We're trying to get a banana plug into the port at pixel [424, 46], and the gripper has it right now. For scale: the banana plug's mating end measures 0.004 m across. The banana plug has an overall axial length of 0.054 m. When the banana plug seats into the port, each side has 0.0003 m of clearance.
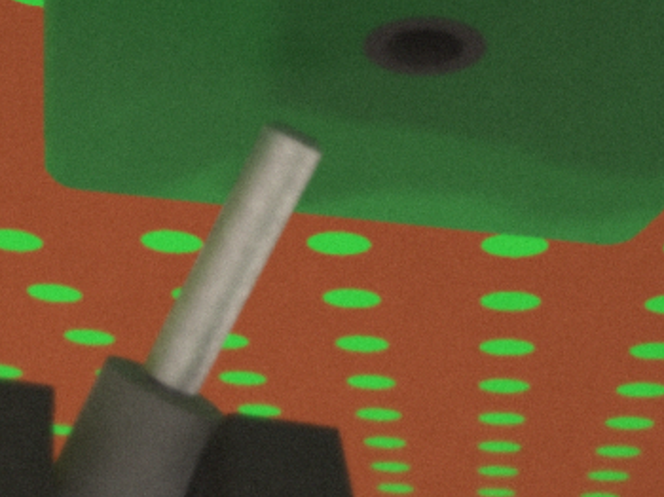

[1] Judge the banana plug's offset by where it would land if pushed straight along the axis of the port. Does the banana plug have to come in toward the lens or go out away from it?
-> in
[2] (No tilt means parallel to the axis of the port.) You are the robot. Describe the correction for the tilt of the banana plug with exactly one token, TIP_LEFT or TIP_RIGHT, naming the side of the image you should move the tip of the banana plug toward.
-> TIP_LEFT
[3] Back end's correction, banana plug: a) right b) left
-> a
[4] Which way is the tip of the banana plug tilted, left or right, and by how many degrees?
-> Right, 24.5 degrees
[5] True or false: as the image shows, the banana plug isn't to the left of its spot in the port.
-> False
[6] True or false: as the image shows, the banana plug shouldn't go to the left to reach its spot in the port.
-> True
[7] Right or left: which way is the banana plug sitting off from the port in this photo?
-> left
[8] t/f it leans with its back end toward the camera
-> false
